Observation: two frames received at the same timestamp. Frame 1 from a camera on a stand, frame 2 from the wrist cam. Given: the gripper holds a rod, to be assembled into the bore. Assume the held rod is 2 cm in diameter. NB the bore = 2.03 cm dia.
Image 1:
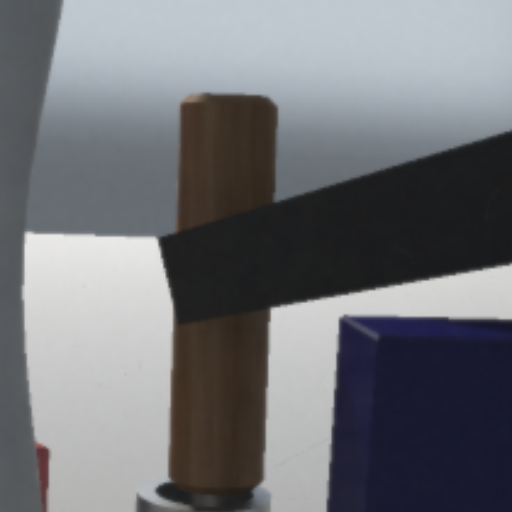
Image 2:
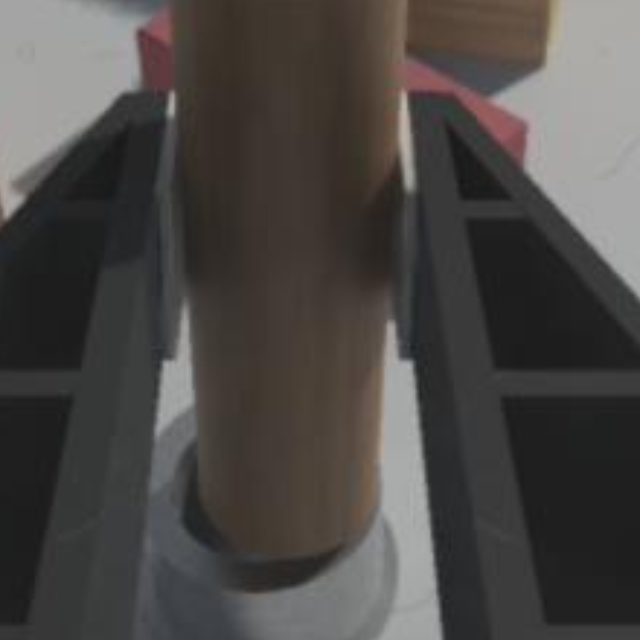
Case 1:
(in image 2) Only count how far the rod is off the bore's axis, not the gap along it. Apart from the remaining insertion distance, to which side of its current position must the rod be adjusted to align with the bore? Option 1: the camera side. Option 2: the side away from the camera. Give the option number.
2
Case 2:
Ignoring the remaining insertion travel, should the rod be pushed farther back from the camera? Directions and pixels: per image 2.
Yes.
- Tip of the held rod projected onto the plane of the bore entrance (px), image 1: x=215, y=489
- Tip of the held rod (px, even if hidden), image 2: x=288, y=492
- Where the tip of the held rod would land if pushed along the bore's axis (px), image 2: x=288, y=494
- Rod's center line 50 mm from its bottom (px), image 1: x=224, y=246
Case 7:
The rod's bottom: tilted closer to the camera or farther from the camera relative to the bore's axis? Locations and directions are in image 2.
Closer
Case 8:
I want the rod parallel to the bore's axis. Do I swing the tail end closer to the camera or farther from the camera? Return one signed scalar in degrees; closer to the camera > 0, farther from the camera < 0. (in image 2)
+2
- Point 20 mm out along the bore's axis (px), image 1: x=209, y=397
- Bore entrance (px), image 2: x=260, y=483
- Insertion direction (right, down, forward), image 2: [0.04, 0.70, 0.71]
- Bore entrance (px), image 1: x=204, y=492
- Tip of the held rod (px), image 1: x=215, y=486
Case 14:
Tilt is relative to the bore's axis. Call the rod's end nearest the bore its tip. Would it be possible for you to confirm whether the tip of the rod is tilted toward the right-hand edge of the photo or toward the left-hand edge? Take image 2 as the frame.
It is tilted toward the left-hand edge.
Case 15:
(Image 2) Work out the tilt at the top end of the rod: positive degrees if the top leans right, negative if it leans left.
+2°
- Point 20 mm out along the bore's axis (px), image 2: x=250, y=377
